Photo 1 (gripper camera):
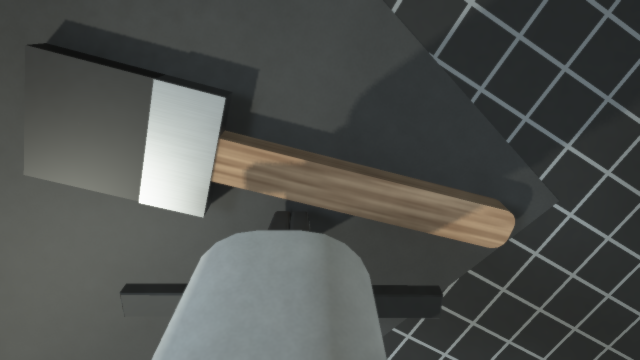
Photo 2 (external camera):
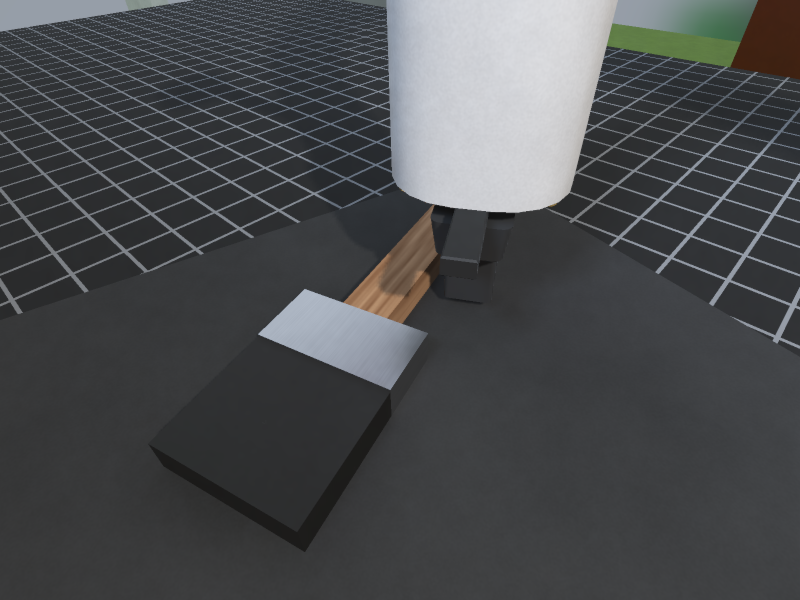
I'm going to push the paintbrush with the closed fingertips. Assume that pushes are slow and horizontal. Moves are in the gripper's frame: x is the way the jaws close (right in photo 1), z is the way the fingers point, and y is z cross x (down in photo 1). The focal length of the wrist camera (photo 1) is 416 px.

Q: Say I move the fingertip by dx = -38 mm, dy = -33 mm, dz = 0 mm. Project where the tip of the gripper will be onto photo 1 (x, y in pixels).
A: [196, 156]

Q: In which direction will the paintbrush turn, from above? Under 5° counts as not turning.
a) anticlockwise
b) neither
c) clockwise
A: b
